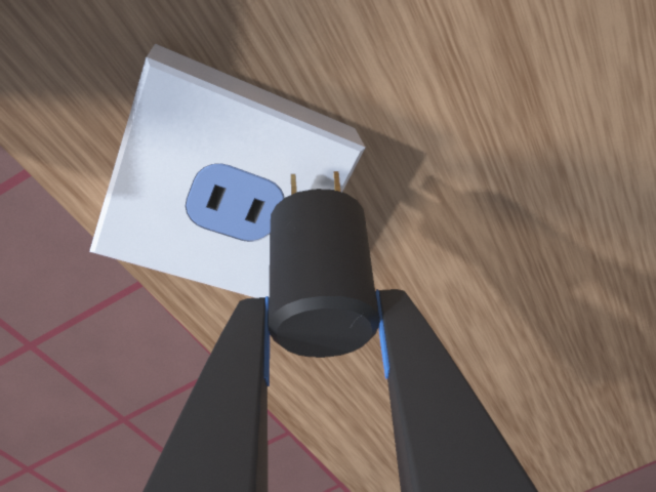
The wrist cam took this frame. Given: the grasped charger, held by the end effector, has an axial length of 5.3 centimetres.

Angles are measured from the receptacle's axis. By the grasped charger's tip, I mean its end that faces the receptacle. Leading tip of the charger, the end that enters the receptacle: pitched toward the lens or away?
Toward the lens
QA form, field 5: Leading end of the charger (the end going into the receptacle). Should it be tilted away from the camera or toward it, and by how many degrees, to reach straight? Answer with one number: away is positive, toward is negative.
18.5°
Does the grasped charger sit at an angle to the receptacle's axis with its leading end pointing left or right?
Right
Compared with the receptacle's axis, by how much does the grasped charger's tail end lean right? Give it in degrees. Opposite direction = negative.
-5.7
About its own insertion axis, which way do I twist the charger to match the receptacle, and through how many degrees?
Clockwise, through 28.8 degrees.
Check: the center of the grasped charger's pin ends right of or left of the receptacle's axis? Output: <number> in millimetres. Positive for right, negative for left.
25.0
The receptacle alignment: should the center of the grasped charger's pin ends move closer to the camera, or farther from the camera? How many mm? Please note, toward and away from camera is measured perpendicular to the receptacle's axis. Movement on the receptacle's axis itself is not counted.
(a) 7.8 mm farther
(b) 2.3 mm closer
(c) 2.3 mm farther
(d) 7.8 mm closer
a
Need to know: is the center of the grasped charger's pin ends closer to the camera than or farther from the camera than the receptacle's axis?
Closer
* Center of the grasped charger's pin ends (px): (315, 179)
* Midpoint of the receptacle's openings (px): (235, 204)
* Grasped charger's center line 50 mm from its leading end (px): (324, 324)
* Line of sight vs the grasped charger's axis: 43.6°
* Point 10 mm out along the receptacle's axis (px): (235, 220)
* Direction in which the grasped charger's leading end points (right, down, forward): [-0.06, -0.77, 0.63]
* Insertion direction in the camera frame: [-0.14, -0.53, 0.84]
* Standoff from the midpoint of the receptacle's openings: 5.4 mm
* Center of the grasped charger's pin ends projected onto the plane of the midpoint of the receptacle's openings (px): (313, 172)
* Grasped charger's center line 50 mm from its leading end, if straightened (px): (343, 274)
